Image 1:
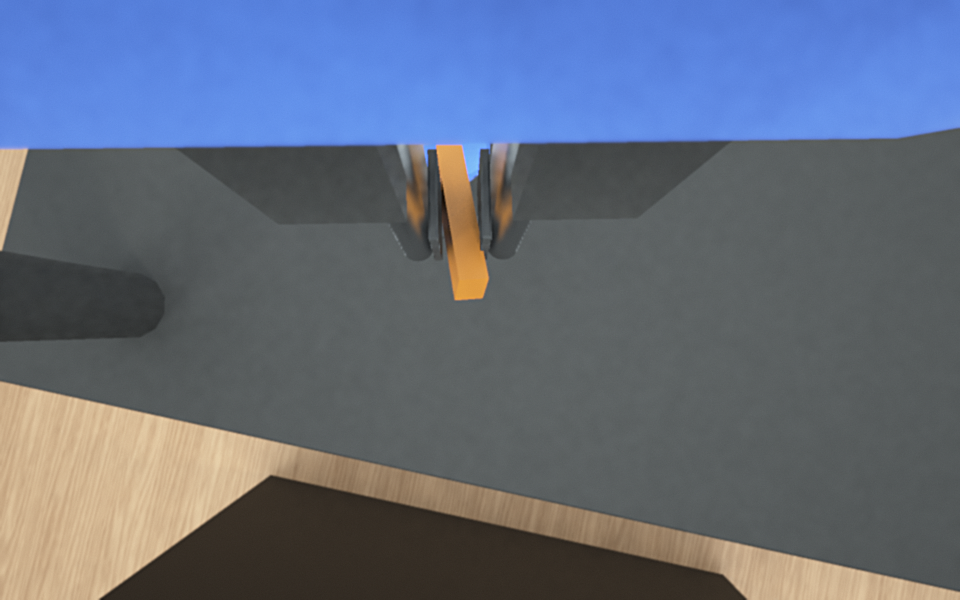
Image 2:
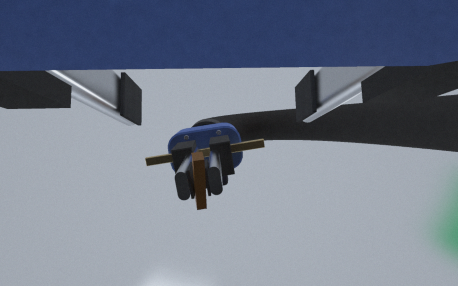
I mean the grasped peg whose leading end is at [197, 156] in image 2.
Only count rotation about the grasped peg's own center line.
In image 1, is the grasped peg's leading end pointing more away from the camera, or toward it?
away

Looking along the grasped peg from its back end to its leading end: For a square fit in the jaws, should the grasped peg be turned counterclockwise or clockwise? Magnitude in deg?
counterclockwise, 7 deg

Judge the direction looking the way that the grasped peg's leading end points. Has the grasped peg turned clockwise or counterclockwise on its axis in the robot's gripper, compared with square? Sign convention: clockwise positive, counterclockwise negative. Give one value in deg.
7

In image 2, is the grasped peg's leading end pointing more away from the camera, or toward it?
toward
